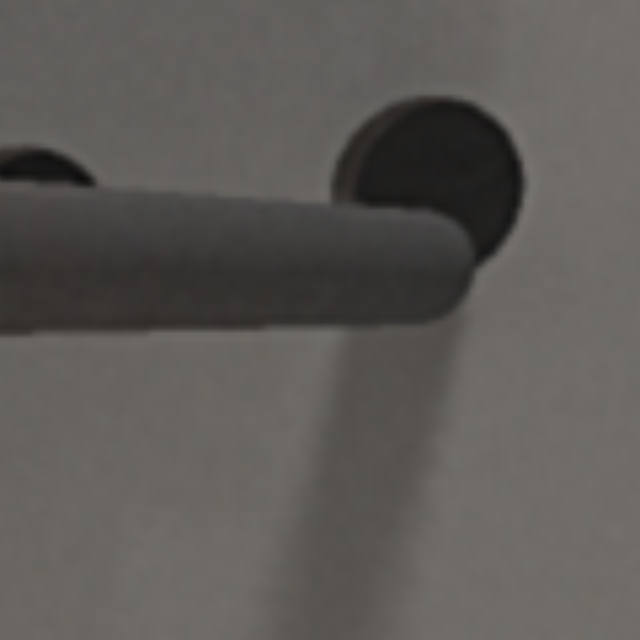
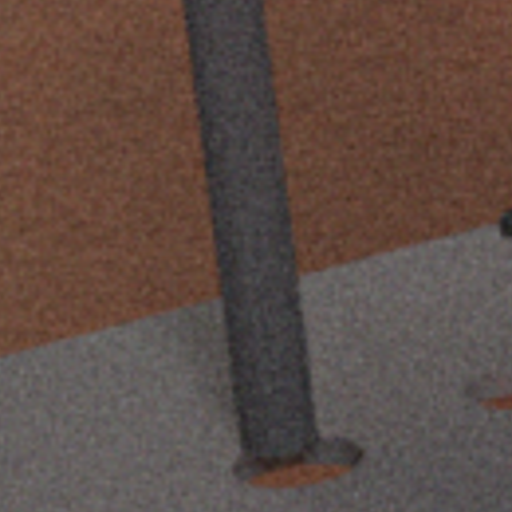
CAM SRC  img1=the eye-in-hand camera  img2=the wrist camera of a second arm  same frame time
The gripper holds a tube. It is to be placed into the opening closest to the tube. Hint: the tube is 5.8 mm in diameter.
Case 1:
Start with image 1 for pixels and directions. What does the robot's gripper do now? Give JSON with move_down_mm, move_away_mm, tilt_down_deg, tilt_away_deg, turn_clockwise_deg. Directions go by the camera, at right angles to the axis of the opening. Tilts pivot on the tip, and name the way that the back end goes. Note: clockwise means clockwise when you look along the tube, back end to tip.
{"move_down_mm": -4.0, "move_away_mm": 0.2, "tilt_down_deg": -1, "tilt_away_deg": 1, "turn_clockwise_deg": 0}
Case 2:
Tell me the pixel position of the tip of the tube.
(416, 268)
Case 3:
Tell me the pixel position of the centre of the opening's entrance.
(427, 190)
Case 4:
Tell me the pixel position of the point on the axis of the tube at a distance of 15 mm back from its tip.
(231, 263)
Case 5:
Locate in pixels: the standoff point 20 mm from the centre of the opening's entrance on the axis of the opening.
(168, 159)
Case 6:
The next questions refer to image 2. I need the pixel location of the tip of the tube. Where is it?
(280, 442)
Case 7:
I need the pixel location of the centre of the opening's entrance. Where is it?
(298, 461)
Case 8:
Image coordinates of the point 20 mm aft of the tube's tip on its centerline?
(246, 183)
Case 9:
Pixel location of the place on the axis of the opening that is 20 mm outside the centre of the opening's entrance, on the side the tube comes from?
(268, 195)
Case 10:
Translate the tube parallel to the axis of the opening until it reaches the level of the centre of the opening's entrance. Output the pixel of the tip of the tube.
(280, 445)
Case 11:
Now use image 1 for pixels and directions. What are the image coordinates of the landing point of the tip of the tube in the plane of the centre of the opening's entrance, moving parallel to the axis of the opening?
(418, 268)
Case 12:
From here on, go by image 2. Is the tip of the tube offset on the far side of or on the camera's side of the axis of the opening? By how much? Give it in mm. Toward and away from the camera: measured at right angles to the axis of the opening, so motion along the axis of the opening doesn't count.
4 mm to the far side
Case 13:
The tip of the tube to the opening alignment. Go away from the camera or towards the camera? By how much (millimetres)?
4 mm towards
